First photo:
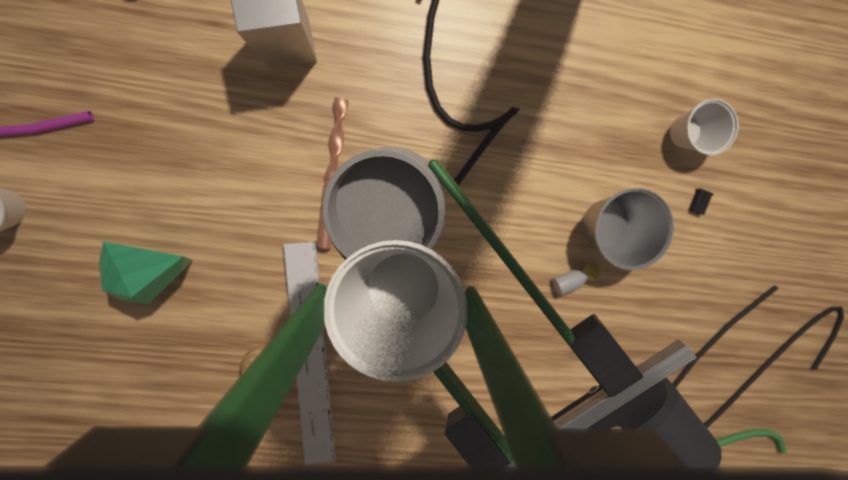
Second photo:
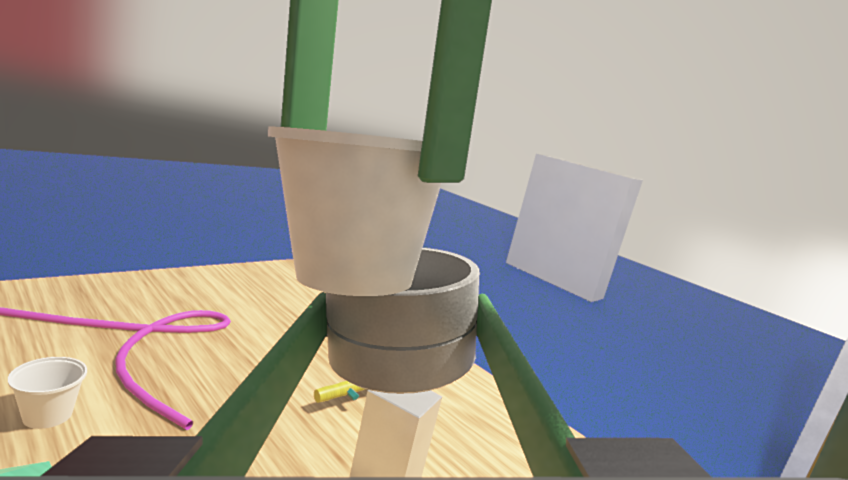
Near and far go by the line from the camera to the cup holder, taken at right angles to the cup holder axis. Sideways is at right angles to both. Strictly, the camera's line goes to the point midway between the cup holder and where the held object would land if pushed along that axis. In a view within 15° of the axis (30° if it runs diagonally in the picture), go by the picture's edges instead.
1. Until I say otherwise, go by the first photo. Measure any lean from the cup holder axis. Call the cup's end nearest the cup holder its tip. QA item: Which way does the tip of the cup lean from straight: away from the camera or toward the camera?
The tip leans 6.1° away from the camera.
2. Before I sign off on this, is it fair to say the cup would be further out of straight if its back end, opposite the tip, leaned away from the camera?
No
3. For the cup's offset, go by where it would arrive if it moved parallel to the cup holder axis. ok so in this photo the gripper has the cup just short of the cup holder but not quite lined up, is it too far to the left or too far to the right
too far to the right
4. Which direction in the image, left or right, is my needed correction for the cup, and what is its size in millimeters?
Left, 17.4 mm
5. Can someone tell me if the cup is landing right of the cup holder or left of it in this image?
It's landing right of it.
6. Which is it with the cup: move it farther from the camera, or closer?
Move it closer to the camera, 20.9 mm.
